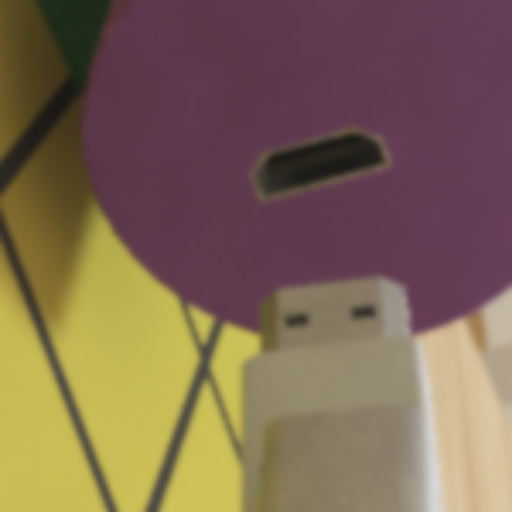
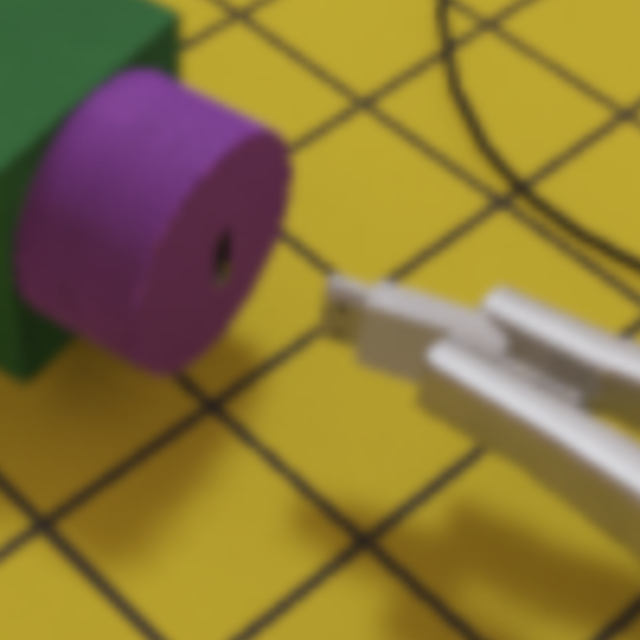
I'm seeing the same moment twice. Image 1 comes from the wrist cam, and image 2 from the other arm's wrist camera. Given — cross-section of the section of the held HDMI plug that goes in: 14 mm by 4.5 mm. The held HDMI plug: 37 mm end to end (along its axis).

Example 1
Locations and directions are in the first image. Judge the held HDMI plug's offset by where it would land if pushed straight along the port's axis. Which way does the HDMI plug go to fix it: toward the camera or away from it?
Away from the camera, 1.5 mm.

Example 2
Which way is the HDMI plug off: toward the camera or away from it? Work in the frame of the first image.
Toward the camera, 1.5 mm.

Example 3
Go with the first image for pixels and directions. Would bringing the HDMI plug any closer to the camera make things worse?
Yes

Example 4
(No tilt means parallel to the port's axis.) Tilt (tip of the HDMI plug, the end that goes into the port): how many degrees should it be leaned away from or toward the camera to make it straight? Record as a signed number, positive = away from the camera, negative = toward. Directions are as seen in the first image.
11°

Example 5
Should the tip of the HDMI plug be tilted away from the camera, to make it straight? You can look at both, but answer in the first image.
Yes

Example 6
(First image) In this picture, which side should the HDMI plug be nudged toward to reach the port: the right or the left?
It should be nudged toward the left.

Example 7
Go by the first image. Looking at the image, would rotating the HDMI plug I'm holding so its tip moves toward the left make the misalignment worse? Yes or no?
Yes

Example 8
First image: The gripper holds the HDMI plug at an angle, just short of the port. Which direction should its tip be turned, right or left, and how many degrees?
Right, 5 degrees

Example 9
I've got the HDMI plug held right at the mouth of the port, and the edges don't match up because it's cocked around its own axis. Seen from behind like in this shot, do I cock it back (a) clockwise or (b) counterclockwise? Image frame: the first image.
b
